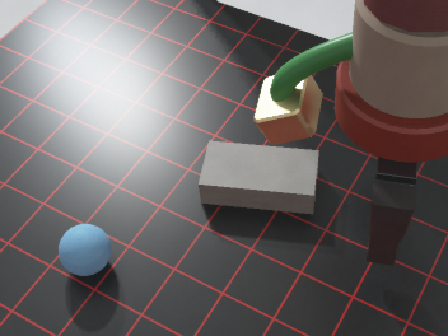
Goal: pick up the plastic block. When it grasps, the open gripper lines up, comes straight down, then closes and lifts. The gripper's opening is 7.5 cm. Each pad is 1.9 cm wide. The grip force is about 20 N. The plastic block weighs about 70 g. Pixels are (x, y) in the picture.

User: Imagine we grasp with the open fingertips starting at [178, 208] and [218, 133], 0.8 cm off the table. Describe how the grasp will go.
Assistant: It slips out as the fingers close.
